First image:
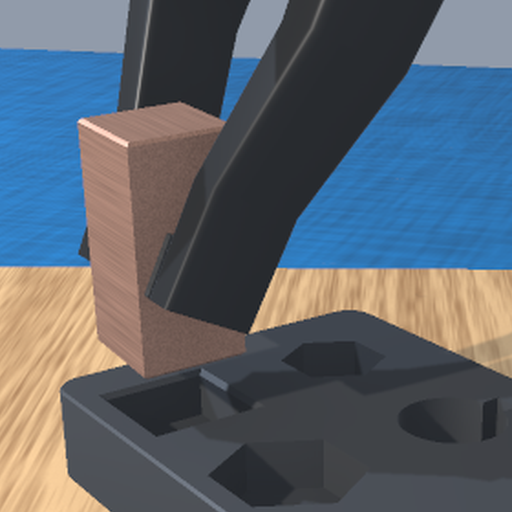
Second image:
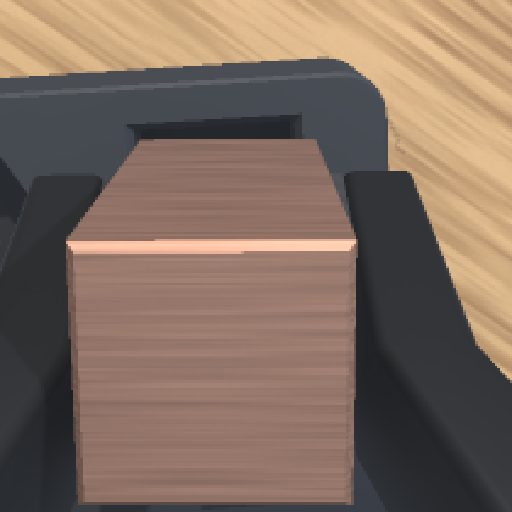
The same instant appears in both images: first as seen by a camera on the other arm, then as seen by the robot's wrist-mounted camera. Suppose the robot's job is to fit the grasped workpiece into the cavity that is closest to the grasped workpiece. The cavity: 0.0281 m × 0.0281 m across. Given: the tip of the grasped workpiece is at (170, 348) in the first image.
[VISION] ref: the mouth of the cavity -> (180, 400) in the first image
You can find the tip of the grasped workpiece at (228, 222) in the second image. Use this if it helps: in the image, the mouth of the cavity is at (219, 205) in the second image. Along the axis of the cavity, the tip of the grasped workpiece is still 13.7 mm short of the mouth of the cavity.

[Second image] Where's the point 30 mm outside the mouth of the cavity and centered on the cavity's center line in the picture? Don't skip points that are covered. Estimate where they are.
(218, 262)
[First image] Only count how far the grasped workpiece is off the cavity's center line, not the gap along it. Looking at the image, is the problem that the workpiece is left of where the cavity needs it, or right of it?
It's left of it.
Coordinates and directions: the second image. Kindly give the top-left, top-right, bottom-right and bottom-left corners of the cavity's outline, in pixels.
(132, 132), (294, 121), (302, 274), (146, 285)
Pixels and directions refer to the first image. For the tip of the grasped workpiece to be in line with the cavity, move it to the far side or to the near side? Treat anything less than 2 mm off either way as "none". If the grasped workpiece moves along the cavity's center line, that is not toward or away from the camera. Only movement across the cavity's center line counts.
none
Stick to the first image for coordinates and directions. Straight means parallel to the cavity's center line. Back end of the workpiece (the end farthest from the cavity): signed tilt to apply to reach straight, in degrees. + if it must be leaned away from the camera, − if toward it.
2°
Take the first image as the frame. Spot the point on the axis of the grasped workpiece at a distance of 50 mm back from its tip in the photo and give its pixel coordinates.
(157, 149)
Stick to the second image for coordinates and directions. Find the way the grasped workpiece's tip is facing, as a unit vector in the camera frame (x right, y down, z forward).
[0.01, -0.18, 0.98]
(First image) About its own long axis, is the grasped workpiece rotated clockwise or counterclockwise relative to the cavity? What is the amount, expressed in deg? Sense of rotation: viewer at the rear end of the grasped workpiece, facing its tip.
Clockwise, 3 deg
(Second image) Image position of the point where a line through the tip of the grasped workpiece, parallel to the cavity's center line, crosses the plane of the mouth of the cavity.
(228, 199)
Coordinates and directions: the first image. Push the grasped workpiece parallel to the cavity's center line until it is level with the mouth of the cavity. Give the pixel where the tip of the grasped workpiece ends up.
(173, 399)
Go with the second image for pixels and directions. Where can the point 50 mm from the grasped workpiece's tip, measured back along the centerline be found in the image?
(215, 351)
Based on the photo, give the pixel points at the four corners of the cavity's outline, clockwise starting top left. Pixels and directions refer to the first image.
(105, 395), (199, 370), (257, 405), (158, 433)
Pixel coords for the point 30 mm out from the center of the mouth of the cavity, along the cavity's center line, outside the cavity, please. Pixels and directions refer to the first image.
(173, 286)
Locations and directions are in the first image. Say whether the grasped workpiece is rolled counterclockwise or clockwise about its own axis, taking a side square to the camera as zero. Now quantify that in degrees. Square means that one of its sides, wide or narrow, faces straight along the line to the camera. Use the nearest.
Counterclockwise, 25 deg
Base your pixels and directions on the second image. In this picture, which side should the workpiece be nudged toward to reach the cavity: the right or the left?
It should be nudged toward the left.
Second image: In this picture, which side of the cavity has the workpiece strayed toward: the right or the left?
It has strayed toward the right.
